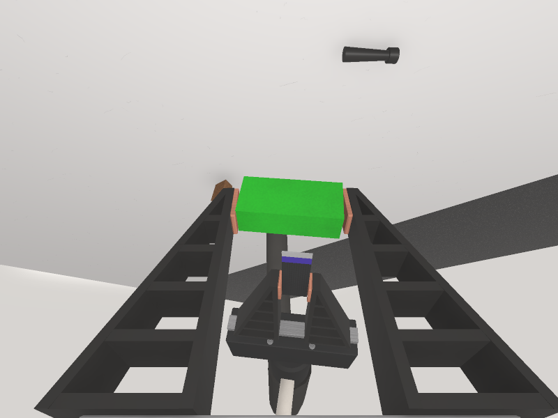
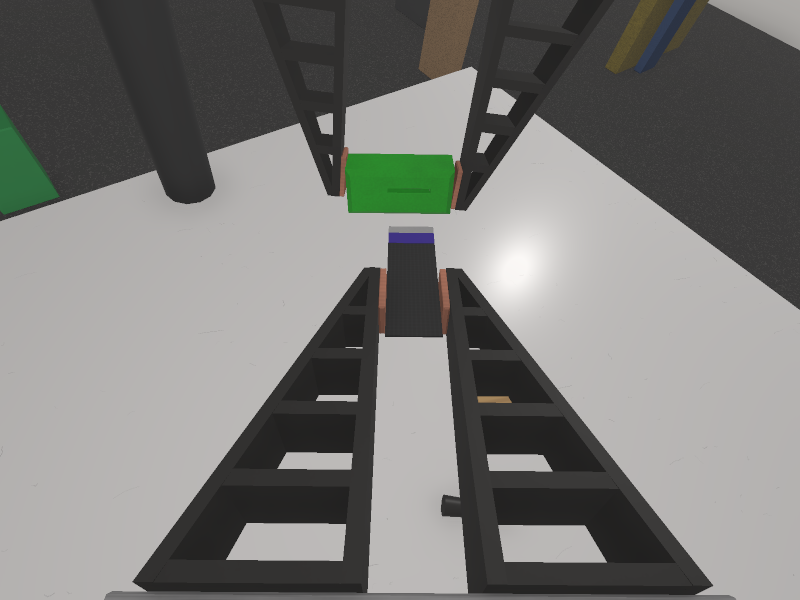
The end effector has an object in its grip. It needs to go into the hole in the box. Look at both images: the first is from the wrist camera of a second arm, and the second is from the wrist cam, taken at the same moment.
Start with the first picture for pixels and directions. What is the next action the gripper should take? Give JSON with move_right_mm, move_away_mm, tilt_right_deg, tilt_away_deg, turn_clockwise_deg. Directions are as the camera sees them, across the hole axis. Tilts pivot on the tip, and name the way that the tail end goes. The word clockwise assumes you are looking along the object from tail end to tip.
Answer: {"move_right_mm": -0.4, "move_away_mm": 0.0, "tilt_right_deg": 0, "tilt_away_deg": 0, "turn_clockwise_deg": 0}
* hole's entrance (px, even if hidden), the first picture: (298, 223)
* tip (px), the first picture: (297, 252)
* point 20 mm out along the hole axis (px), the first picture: (296, 246)
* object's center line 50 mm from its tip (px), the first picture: (294, 293)
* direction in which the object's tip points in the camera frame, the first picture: [-0.01, -0.64, -0.77]
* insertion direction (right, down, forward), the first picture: [-0.01, -0.64, -0.77]
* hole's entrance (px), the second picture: (409, 191)
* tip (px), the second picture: (410, 227)
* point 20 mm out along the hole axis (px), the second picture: (409, 218)
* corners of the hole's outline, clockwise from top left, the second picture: (388, 188), (430, 189), (429, 193), (388, 193)
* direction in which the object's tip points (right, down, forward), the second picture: [0.00, -0.70, 0.71]
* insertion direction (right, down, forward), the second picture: [0.00, -0.70, 0.71]
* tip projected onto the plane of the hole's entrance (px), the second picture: (409, 191)
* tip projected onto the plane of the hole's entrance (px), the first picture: (299, 223)
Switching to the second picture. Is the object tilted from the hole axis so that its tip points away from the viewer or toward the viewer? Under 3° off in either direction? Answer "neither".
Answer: neither
